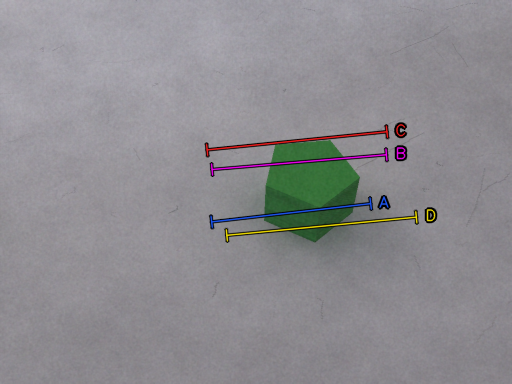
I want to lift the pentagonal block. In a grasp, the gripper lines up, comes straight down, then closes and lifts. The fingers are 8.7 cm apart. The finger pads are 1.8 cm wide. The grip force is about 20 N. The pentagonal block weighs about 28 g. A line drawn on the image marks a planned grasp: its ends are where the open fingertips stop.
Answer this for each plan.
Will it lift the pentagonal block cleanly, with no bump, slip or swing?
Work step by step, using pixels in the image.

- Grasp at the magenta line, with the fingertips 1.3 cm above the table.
Open fingertips: (212, 169) and (386, 154)
Way in: clear.
The fingers overlap it by 1.2 cm from their tips.
Width at the pads: 3.1 cm
Once gripped, the pads press on it about 20° from head-on.
Weight: about 28 g
Center of mass: (308, 188), 1.5 cm horizontally from the middle of where it's gripped
The pads can hold that.
Answer: Yes
